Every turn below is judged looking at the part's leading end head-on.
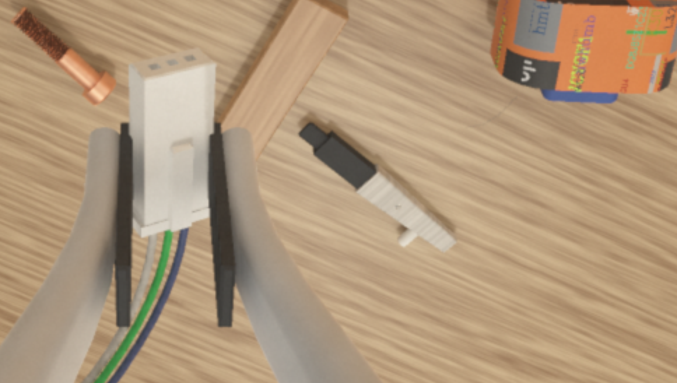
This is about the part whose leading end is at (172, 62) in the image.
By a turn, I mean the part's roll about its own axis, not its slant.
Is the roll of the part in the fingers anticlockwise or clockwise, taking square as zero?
anticlockwise
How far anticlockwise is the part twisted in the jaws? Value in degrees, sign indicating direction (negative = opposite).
+26
